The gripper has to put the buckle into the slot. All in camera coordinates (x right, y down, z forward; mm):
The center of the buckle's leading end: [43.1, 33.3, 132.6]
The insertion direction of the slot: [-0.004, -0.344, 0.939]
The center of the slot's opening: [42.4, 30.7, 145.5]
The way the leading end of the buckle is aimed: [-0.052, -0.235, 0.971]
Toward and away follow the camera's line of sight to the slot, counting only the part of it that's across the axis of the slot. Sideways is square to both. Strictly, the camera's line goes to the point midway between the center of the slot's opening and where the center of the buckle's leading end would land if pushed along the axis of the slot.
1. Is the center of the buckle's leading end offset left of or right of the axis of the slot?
right

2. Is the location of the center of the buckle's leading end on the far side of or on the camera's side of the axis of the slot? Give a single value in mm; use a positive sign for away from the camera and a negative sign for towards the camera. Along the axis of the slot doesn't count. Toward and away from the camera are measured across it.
-1.4

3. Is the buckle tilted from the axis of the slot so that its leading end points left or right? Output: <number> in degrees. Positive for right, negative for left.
-5.6

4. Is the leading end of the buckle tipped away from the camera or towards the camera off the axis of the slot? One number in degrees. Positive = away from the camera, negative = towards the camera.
+4.4
